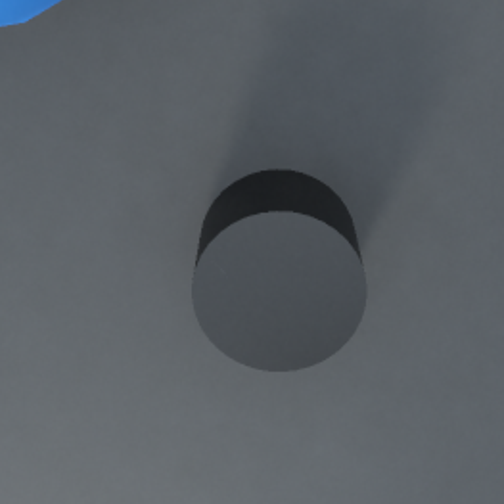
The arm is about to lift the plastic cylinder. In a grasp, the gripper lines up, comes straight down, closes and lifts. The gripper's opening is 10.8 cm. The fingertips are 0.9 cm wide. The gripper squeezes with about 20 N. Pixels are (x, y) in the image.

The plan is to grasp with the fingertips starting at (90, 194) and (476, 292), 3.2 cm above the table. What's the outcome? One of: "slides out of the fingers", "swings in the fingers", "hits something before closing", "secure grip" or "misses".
secure grip
